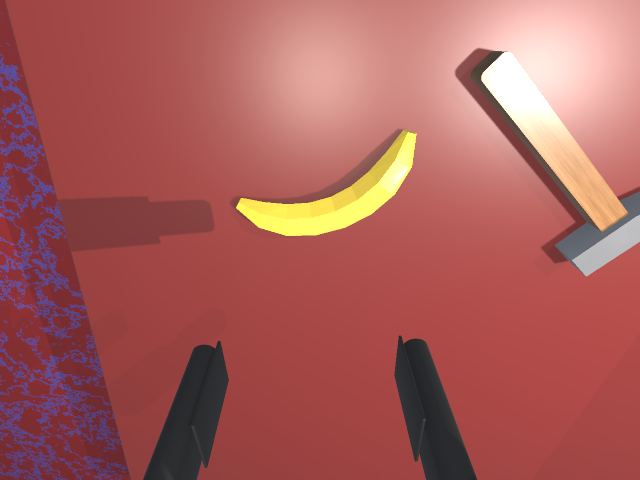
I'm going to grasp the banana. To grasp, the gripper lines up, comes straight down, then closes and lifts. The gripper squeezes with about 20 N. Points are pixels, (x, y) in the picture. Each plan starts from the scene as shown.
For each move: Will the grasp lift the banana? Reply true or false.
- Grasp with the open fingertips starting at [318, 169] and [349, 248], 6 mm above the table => true
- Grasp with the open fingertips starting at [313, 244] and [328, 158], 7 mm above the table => true
